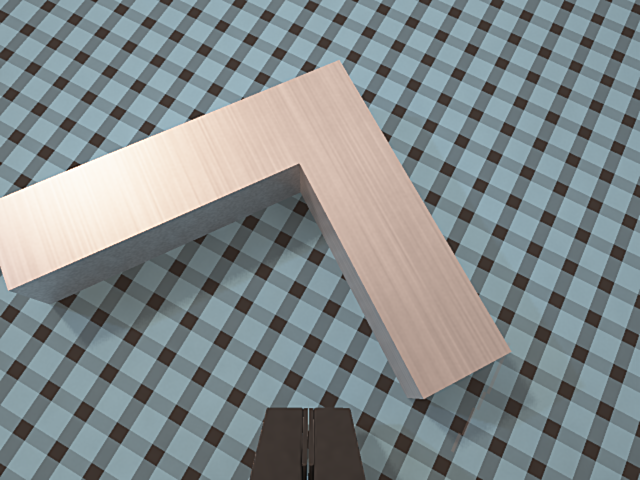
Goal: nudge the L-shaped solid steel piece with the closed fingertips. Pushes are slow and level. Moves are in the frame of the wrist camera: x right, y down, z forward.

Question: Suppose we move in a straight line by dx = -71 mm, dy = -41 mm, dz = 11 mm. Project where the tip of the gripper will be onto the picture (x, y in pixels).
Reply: (22, 243)

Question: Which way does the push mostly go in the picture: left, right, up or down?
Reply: left

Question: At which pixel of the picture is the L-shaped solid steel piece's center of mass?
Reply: (271, 212)

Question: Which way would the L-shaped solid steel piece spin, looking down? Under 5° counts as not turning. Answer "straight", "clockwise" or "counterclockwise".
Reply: clockwise

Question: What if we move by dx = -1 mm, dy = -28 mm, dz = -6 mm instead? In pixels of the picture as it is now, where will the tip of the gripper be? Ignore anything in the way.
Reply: (304, 307)

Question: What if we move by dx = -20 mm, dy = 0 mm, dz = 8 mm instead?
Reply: (225, 415)
